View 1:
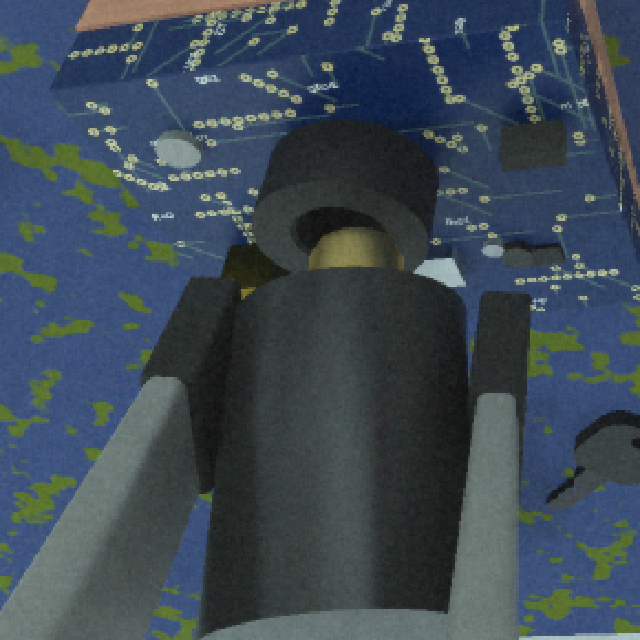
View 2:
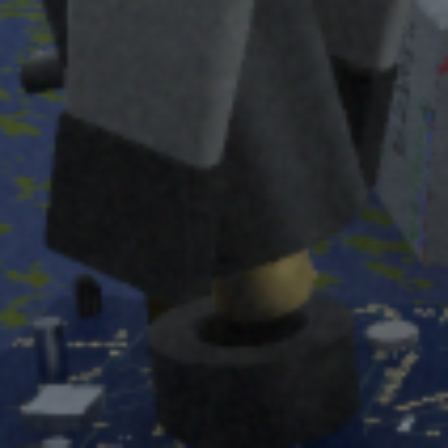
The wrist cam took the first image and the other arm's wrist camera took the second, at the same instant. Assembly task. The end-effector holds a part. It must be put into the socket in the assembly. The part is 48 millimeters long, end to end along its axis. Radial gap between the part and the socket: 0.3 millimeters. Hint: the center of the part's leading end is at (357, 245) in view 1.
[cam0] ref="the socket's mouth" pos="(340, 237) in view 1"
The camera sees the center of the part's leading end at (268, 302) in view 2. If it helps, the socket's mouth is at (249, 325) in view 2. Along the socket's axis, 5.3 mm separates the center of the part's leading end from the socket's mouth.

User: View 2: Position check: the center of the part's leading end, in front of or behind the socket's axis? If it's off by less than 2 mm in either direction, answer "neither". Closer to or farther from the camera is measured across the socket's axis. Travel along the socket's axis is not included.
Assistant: in front

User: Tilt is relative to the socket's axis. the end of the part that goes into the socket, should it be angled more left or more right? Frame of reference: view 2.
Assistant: left

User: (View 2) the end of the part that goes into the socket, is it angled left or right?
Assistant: right

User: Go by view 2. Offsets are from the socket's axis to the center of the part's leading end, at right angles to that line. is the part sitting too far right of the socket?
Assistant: yes

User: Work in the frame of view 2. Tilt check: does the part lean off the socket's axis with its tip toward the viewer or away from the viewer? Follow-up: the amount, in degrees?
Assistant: away, 1.3°
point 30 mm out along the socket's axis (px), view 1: (293, 436)
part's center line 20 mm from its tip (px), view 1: (349, 388)
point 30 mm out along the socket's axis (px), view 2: (225, 97)
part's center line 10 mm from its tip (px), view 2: (246, 229)
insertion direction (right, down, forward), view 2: [0.14, 0.94, 0.32]
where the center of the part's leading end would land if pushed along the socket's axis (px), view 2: (272, 342)
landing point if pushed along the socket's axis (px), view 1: (363, 214)
